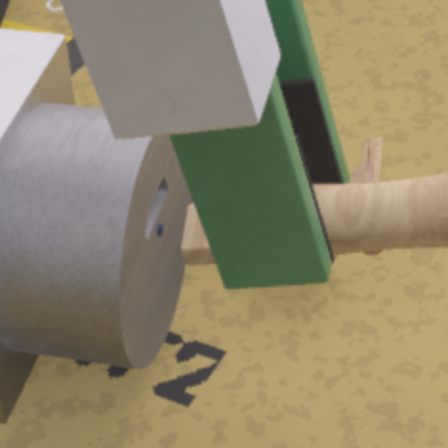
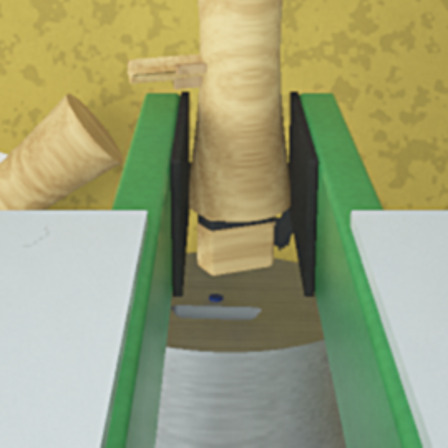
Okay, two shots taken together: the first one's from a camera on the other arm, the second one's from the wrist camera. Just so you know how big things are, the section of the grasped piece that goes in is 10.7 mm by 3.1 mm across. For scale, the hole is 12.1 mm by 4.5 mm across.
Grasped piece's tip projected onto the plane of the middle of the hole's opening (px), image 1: (152, 227)
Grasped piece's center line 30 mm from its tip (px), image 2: (240, 47)
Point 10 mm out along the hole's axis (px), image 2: (217, 236)
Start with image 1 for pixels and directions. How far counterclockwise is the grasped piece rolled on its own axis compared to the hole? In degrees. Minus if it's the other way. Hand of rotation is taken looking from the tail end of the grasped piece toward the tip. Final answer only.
+16.8
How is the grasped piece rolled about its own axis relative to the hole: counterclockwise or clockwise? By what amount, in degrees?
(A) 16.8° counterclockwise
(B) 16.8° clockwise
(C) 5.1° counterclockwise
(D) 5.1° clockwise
A
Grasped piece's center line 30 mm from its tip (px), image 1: (379, 216)
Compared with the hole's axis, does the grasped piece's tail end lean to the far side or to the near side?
Near side
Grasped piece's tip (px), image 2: (239, 265)
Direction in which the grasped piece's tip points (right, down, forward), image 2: [0.00, 0.97, 0.24]
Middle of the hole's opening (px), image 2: (215, 312)
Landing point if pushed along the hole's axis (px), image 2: (237, 307)
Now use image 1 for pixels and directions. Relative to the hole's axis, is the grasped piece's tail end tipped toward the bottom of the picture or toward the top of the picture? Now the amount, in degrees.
Up, 11.2°
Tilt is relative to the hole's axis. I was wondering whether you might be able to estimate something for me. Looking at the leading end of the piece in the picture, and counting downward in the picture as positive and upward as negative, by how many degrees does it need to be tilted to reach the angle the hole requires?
-11.2°
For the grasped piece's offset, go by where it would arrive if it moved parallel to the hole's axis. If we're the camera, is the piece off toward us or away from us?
toward us
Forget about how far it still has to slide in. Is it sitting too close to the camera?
Yes
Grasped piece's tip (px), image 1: (188, 231)
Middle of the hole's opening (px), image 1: (156, 205)
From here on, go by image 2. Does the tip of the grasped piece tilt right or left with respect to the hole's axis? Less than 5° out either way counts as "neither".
neither
